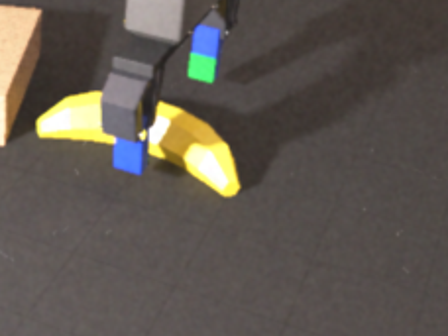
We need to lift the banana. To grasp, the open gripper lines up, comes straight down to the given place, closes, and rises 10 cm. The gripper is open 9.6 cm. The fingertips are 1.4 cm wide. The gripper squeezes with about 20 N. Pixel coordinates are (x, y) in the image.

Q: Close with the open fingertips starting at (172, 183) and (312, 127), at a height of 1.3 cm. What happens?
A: It slips out of the fingers as they lift.
